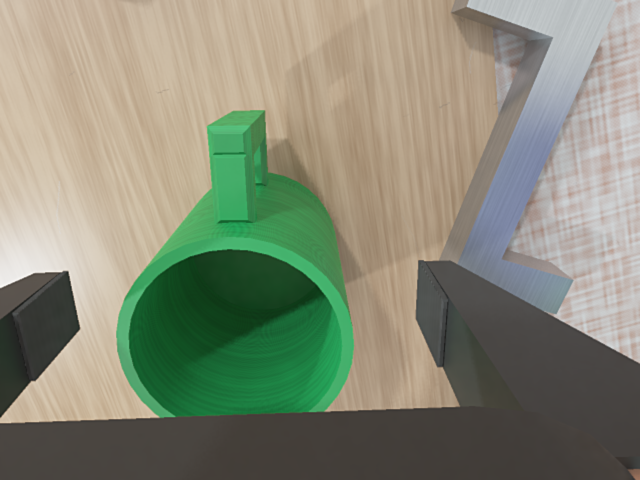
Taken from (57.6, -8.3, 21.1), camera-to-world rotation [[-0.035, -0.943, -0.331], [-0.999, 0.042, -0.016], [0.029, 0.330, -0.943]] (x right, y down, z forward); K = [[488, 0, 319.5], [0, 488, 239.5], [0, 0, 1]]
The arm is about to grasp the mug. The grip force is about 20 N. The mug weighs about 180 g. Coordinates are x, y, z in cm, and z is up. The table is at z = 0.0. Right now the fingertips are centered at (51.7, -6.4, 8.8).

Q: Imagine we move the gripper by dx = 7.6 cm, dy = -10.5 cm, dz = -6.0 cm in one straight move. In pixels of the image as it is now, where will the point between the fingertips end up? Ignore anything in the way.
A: (553, 3)

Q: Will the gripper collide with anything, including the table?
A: Yes.

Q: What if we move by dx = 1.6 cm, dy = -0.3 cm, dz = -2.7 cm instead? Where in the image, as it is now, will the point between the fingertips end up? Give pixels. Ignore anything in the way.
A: (261, 210)

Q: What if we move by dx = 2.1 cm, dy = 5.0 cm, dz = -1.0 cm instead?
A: (65, 219)

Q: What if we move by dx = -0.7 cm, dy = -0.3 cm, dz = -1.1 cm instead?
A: (263, 298)

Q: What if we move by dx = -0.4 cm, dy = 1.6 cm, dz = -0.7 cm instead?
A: (197, 298)
